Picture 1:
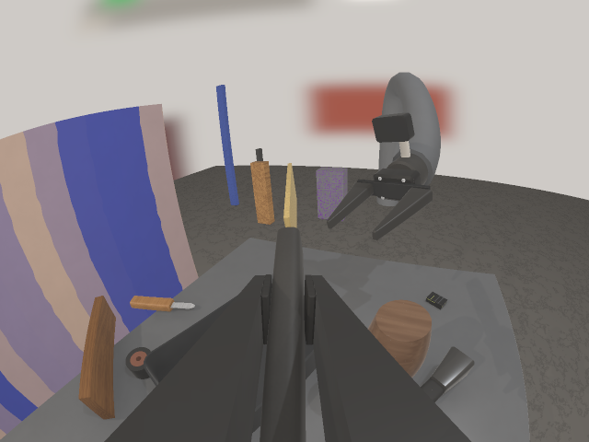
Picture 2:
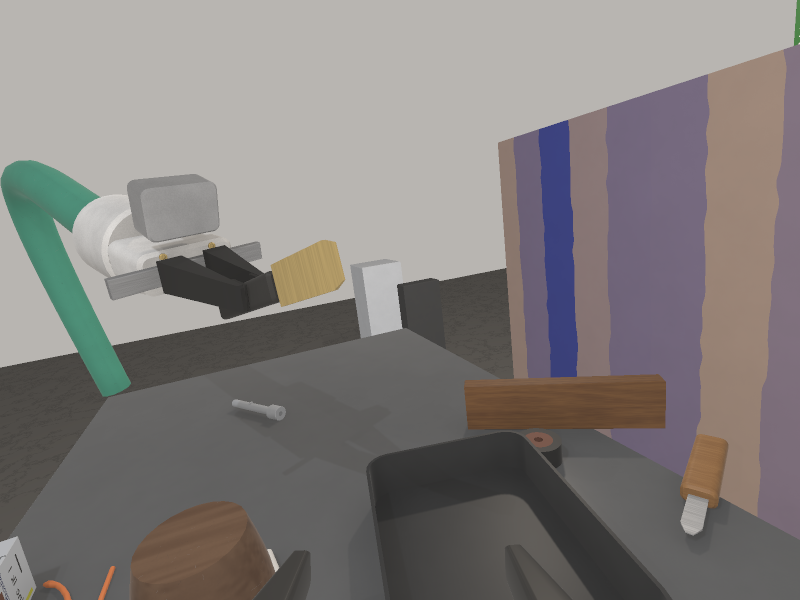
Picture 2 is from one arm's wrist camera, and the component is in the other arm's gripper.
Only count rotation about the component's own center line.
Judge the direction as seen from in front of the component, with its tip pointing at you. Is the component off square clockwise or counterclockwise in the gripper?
clockwise

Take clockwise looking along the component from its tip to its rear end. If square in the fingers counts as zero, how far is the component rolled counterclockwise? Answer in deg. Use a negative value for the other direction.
-8

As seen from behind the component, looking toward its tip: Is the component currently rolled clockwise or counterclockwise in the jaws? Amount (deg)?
counterclockwise, 8°

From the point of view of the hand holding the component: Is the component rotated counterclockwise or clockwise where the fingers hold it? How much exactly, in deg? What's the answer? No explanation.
counterclockwise, 8°
